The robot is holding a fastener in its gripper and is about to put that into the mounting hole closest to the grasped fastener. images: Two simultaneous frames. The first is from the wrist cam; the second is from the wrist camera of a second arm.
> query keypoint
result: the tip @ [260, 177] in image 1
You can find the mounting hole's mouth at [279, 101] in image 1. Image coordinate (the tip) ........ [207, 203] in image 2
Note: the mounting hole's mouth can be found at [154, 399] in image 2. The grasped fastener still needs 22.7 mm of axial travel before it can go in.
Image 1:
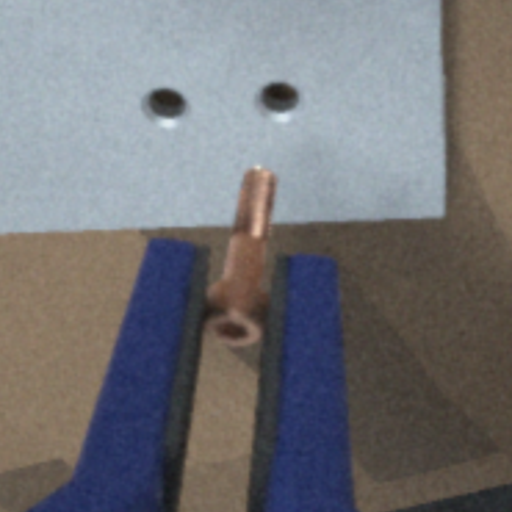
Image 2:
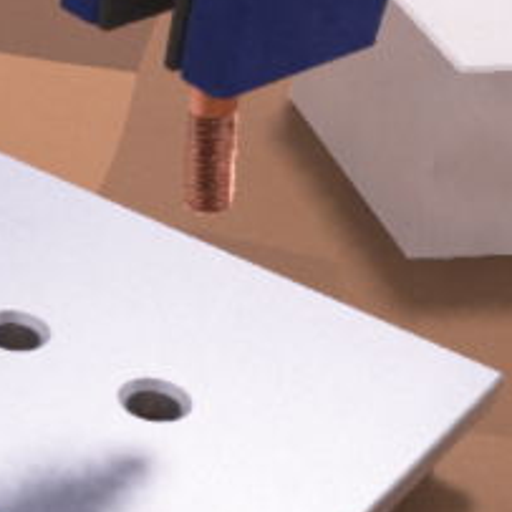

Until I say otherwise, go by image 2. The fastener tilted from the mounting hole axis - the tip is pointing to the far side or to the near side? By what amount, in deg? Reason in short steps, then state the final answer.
If it were straight, the fastener would be seen about 61° from end-on
It's seen about 57° from end-on
Its back end leans 61 - 57 = 4° to the near side, so its tip points to the far side
So: 4 degrees to the far side
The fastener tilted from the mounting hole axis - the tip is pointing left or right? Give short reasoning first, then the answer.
Tip at [207, 203]
10 mm back along its center line: [212, 118]
If it were straight, that would be at [224, 115]
The difference has a component of 11.4 px left
At about 10.23 px/mm, that's 11.4 / 10.23 = 1.1 mm
Its back end leans asin(1.1 / 10) = 6° that way, so its tip points right
So: right
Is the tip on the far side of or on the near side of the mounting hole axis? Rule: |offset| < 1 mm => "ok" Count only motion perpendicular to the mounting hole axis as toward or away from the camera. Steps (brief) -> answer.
Image 2: tip at [207, 203], mounting hole at [154, 399]
Image 1: tip at [260, 177], mounting hole at [279, 101]
Let g be the gap along the axis, d the offset away from image 2's camera, and s the offset to the right in image 2
s ≈ 1.5 mm
In image 2 it looks 20.7 mm out along the axis: 0.82 g + 0.58 d = 20.7
In image 1 it looks 10.8 mm out along the axis: 0.61 g - 0.61 d - 0.5 s = 10.8
Solving: g = 22.6 mm, d = 3.7 mm
So: far side
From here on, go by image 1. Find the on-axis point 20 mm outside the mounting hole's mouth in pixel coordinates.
[268, 186]
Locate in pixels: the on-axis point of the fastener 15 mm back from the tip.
[244, 267]
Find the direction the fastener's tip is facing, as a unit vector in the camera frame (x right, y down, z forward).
[0.11, -0.71, 0.69]
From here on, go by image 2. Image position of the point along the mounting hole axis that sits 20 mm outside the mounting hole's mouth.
[185, 241]
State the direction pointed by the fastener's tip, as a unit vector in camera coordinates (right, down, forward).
[0.06, 0.76, 0.65]
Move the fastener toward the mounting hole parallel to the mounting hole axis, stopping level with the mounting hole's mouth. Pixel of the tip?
[172, 383]
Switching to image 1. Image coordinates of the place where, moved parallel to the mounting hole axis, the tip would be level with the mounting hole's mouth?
[274, 81]
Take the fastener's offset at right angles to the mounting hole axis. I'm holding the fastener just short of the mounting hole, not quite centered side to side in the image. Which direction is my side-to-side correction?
Rightward.
